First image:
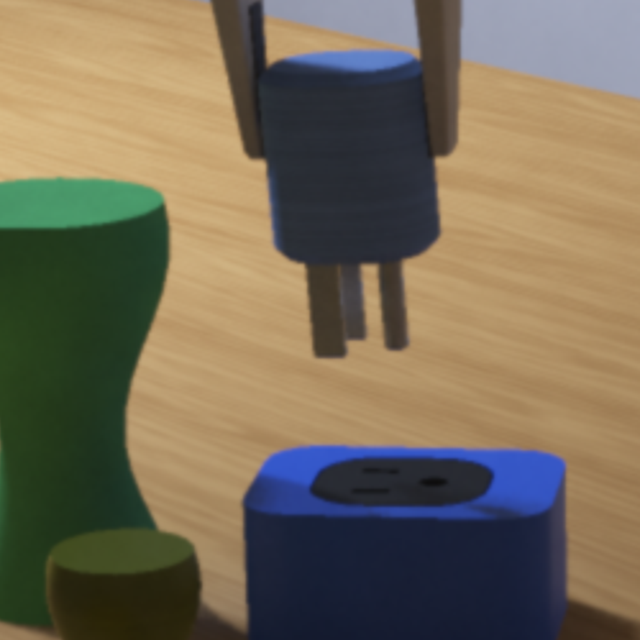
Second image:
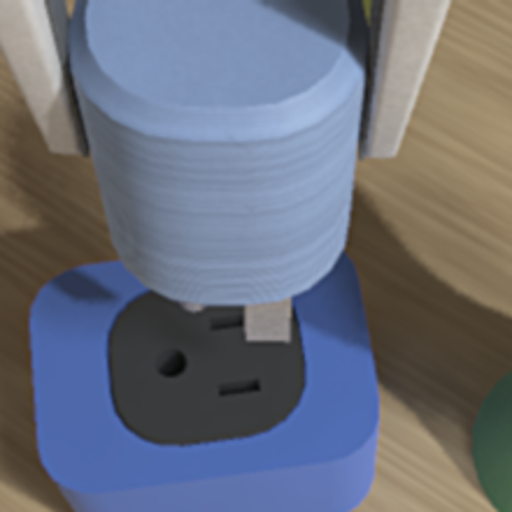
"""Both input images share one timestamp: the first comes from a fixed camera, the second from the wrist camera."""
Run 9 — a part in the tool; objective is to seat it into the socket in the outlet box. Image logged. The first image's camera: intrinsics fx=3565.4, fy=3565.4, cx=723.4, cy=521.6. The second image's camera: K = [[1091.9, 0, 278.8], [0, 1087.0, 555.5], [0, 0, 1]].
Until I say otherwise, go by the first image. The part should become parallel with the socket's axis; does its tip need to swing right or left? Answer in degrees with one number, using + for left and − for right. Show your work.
Tip at x=367, y=348
50 mm back along its center line: x=343, y=85
If it were straight, that would be at x=359, y=85
The difference has a component of 15.9 px left
At about 5.47 px/mm, that's 15.9 / 5.47 = 2.9 mm
Its tail end leans asin(2.9 / 50) = 3° that way, so its tip points right
Answer: +3
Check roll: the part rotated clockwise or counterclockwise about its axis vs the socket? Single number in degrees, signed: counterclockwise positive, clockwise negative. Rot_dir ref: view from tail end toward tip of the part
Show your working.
Across its tip, its midline runs from x=325, y=348 to x=408, y=348
Matched to the socket, that would run from x=324, y=350 to x=410, y=346
So it's rolled about 8° clockwise
Answer: -8
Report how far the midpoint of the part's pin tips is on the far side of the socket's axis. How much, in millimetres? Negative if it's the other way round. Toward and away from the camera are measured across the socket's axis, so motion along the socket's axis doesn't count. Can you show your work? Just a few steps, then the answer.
The first image: tip at x=367, y=348, socket at x=402, y=481
The second image: tip at x=234, y=299, socket at x=205, y=358
Let g be the gap along the axis, d the offset away from the first image's camera, and s the offset to the right in the first image
s ≈ -6.0 mm
In the first image it looks 25.2 mm out along the axis: 0.95 g + 0.3 d = 25.2
In the second image it looks 7.5 mm out along the axis: 0.47 g - 0.88 d - 0.04 s = 7.5
Solving: g = 24.9 mm, d = 5.1 mm
Answer: +5.1
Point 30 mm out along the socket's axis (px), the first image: x=398, y=327
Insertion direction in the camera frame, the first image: [0.00, 0.95, 0.31]
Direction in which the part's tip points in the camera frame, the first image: [0.06, 0.95, 0.30]
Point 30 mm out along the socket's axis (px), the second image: x=181, y=262
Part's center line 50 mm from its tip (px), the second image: x=219, y=49
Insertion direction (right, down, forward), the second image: [0.05, 0.30, 0.95]
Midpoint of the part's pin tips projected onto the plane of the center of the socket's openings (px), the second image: x=247, y=374
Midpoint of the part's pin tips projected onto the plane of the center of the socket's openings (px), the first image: x=370, y=474
